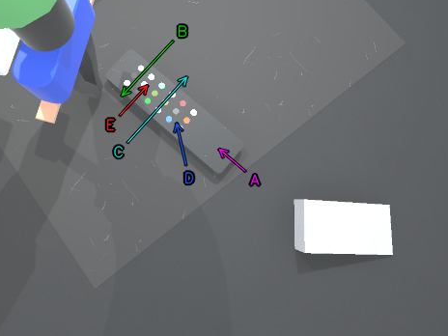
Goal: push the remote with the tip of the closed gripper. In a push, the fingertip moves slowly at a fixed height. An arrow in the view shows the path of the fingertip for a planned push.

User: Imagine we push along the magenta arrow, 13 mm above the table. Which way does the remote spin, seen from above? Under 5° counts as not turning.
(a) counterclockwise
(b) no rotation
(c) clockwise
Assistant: b
